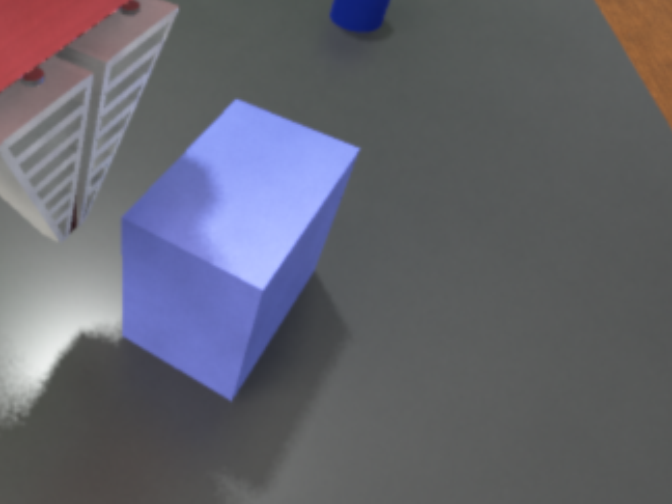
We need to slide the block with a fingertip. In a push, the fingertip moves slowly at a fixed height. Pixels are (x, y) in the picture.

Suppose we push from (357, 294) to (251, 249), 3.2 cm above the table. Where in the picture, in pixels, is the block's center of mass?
(234, 247)

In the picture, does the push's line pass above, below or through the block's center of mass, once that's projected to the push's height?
Through it

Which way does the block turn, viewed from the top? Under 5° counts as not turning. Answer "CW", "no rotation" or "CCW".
no rotation
